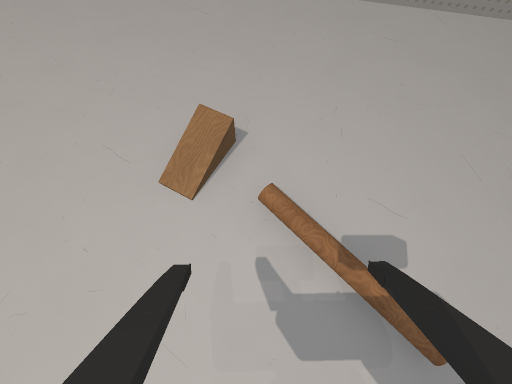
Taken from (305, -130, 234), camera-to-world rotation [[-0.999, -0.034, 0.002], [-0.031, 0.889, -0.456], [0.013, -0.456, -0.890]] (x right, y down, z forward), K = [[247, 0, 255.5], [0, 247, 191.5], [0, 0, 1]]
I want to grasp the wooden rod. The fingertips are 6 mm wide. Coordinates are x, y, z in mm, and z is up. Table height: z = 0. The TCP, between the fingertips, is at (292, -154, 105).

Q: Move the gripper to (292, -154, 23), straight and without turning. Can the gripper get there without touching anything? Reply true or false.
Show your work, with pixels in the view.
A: Path of the gripper's tip: (280, 266) to (269, 285)
Height above the table: 105 mm to 23 mm
Nothing is in the way.
Answer: true

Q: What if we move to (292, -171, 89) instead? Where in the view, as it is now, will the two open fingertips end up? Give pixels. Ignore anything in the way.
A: (201, 243) and (351, 241)

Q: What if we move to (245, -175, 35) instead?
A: (273, 258) and (385, 257)

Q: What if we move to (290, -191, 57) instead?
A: (215, 228) and (335, 226)

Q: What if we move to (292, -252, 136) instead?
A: (205, 82) and (360, 82)
